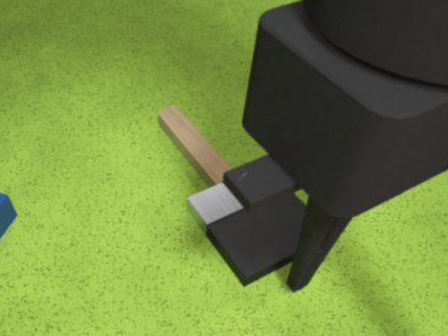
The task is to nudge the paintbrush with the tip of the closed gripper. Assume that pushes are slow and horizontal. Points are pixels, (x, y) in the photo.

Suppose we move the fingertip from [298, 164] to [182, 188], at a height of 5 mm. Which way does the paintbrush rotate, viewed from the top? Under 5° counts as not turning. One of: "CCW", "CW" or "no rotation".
CCW
